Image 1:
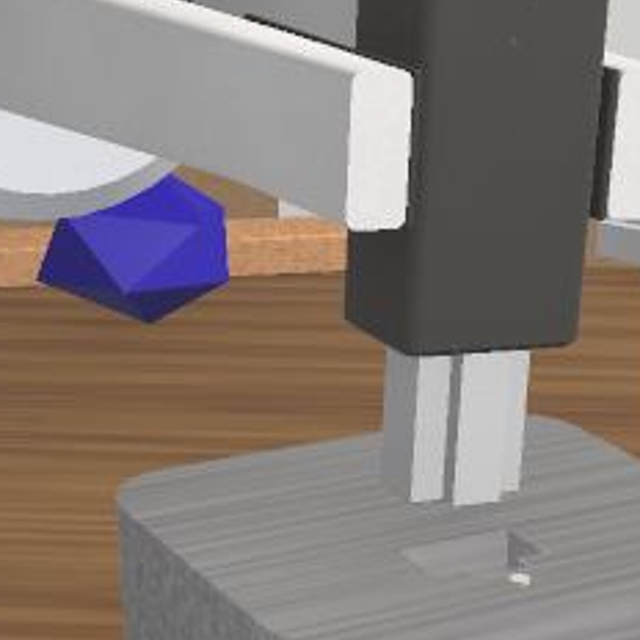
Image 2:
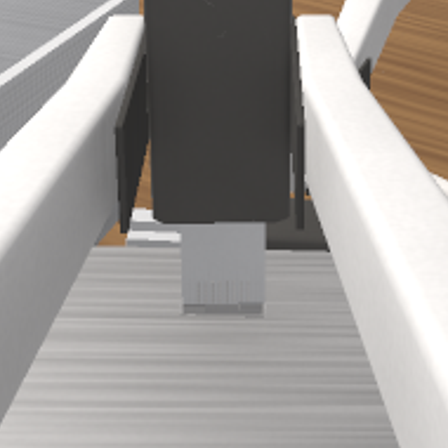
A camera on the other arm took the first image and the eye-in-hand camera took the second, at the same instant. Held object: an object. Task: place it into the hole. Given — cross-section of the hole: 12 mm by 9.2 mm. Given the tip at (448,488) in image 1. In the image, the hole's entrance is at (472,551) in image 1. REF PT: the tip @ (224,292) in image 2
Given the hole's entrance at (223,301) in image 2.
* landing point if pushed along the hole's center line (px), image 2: (222,320)
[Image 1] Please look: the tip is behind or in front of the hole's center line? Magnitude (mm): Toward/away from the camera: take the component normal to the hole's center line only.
behind, 4.3 mm
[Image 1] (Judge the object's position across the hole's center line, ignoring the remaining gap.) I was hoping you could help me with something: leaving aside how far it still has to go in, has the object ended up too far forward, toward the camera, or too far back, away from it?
back
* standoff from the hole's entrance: 4.8 mm
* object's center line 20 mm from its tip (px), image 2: (222,167)
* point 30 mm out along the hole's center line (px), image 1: (477,235)
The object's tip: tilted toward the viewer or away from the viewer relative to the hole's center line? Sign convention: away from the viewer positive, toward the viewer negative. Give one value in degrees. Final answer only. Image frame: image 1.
-2
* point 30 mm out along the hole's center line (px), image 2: (234,118)
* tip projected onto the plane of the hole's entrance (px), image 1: (448,535)
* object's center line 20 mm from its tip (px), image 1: (463,280)
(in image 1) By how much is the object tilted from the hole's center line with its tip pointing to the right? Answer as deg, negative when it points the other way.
-3
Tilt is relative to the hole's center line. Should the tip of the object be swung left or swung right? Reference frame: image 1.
It should be swung right.
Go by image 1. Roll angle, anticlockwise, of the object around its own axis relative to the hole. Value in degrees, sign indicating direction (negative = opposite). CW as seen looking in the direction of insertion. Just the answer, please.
-2
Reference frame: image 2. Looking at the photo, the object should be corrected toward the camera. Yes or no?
No
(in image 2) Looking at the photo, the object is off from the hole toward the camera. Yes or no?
Yes
